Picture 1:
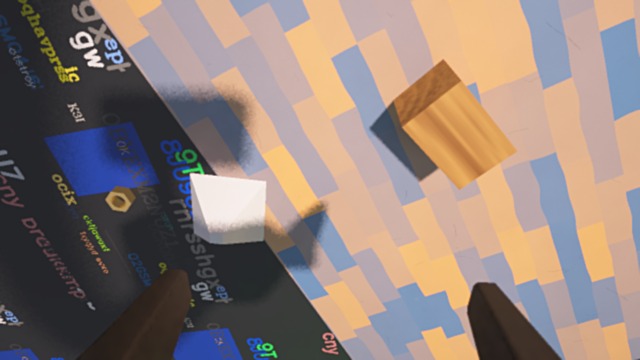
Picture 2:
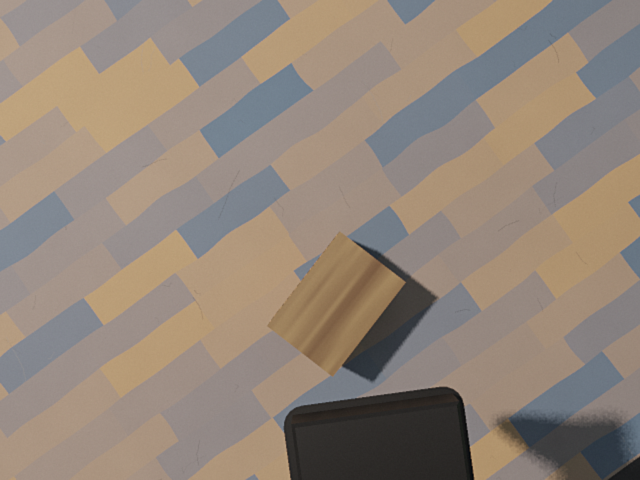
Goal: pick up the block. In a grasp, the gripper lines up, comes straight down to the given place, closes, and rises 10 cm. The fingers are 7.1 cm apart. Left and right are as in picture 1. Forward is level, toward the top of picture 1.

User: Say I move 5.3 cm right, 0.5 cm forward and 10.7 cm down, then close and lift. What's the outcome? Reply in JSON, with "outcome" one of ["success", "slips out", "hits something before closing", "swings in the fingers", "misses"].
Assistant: {"outcome": "success"}
